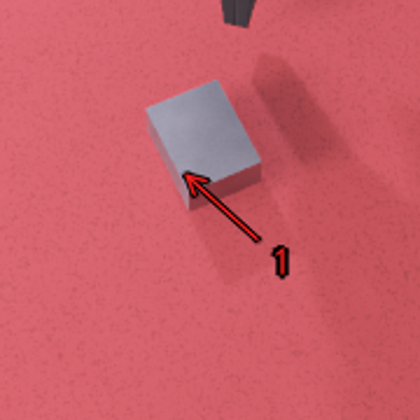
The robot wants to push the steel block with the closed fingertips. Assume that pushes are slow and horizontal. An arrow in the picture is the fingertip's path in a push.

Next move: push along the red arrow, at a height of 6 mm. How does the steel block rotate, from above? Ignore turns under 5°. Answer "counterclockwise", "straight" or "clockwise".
clockwise
